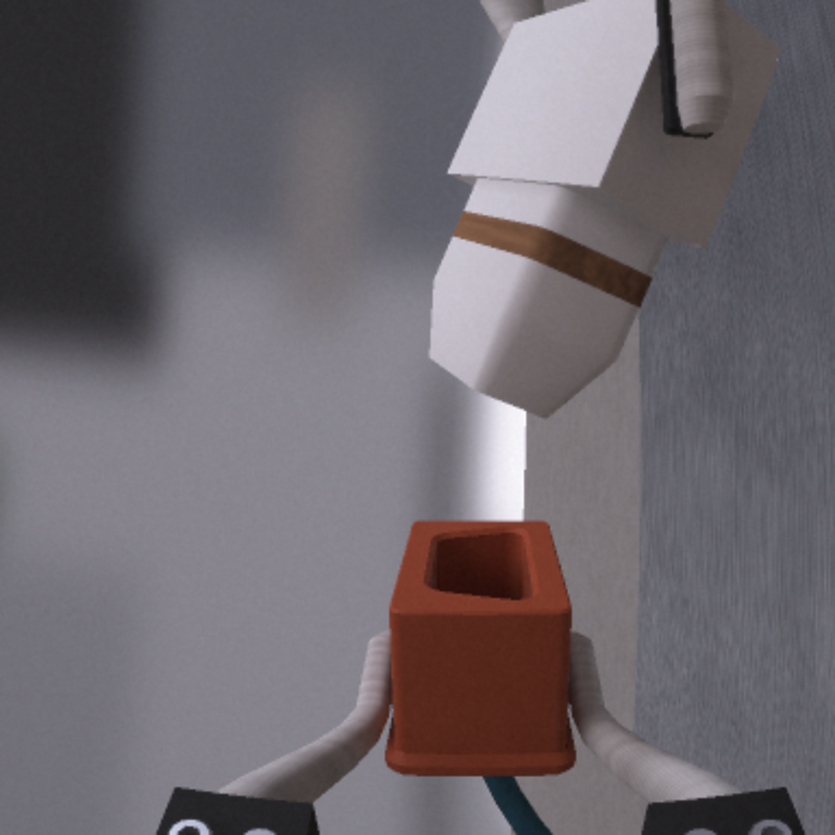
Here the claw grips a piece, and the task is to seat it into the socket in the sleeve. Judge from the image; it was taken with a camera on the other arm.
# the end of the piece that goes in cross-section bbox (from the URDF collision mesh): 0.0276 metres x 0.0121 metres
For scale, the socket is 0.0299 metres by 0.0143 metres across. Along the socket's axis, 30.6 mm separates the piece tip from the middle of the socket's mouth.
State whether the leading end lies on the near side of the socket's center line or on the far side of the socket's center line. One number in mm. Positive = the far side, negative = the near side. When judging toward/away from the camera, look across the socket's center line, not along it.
-27.6

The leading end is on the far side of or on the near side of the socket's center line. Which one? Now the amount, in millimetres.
Near side, 27.6 mm

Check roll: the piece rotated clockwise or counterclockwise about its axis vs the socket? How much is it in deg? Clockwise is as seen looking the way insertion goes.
Counterclockwise, 25°

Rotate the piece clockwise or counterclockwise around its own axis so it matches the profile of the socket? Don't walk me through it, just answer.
Clockwise

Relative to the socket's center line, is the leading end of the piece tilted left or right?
Left

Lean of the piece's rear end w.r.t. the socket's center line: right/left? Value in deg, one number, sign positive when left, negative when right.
-23

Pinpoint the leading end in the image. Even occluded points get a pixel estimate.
[480, 383]

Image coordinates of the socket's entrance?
[480, 558]

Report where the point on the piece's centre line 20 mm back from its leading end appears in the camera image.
[553, 215]

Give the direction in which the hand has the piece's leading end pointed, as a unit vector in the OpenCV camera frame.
[-0.40, 0.92, 0.02]

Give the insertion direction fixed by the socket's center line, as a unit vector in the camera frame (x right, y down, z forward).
[0.00, 1.00, 0.04]

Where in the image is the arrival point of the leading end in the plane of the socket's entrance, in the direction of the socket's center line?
[480, 639]
